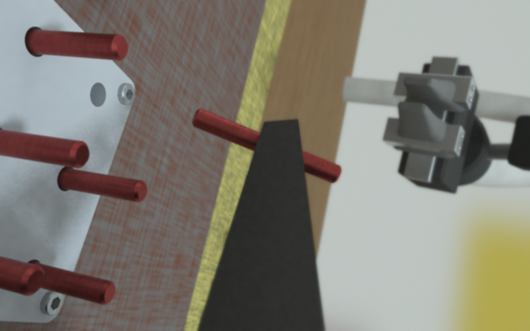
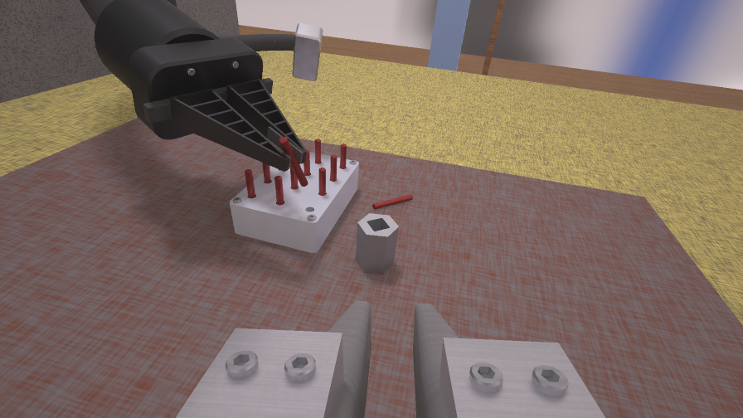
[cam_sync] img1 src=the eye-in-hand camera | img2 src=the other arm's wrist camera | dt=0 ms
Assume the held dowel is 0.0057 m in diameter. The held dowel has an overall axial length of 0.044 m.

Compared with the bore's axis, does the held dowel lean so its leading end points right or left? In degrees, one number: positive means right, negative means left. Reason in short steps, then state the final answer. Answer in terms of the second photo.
Leading end at (304, 184)
30 mm back along its center line: (290, 155)
If it were straight, that would be at (303, 146)
The difference has a component of 12.9 px left
At about 1.52 px/mm, that's 12.9 / 1.52 = 8.5 mm
Its back end leans asin(8.5 / 30) = 16° that way, so its leading end points right
Answer: 16
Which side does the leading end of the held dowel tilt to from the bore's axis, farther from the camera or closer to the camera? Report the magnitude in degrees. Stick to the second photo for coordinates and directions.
farther, 17 deg
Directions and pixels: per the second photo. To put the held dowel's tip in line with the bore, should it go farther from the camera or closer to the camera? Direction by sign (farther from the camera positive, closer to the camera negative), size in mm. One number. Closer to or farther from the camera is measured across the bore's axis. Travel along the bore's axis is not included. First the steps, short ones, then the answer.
The second photo: leading end at (304, 184), bore at (309, 209)
The first photo: leading end at (194, 116), bore at (98, 94)
Let g be the gap along the axis, d the offset away from the second photo's camera, and s the offset to the right in the second photo
s ≈ -3.3 mm
In the second photo it looks 18.4 mm out along the axis: 0.82 g + 0.57 d = 18.4
In the first photo it looks 26.1 mm out along the axis: 0.79 g - 0.62 d - 0.01 s = 26.1
Solving: g = 27.4 mm, d = -7.1 mm
Answer: 7.1
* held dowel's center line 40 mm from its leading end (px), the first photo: (324, 169)
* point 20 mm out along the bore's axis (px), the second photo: (309, 187)
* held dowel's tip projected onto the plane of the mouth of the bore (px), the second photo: (305, 214)
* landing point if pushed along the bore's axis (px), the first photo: (113, 107)
